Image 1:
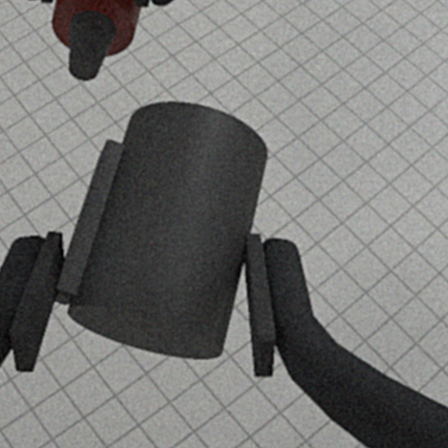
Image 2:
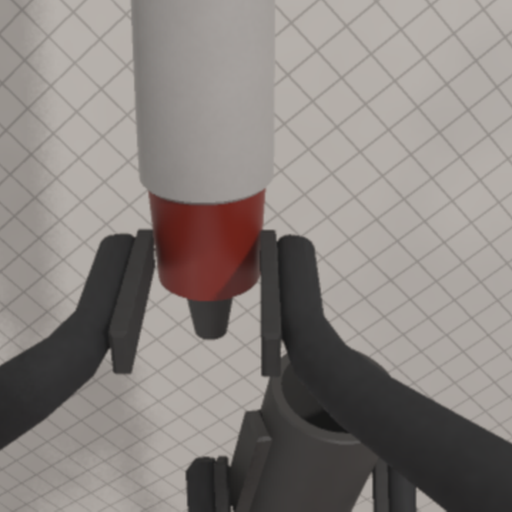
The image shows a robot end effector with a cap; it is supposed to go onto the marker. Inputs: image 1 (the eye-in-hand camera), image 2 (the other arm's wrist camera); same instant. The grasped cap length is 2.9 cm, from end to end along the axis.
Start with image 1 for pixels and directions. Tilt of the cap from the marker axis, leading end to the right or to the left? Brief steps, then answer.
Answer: Leading end at (198, 139)
20 mm back along its center line: (162, 268)
If it were straight, that would be at (188, 262)
The difference has a component of 22.5 px to the left
At about 7.67 px/mm, that's 22.5 / 7.67 = 2.9 mm
Its rear end leans asin(2.9 / 20) = 8° that way, so its leading end points to the right
=> right
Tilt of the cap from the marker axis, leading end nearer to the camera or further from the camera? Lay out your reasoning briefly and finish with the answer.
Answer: If it were straight, the cap would be seen about 52° from end-on
It's seen about 63° from end-on
Its rear end leans 63 - 52 = 11° further from the camera, so its leading end points nearer to the camera
=> nearer
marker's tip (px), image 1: (83, 71)
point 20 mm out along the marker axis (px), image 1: (60, 176)
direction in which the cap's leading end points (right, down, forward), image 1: [0.24, -0.82, 0.52]
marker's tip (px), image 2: (210, 330)
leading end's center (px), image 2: (336, 389)
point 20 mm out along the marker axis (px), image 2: (214, 432)
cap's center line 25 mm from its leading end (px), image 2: (301, 480)
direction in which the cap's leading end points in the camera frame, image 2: [0.17, -0.88, -0.44]
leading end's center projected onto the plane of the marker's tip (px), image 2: (340, 328)
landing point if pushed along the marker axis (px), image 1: (203, 79)
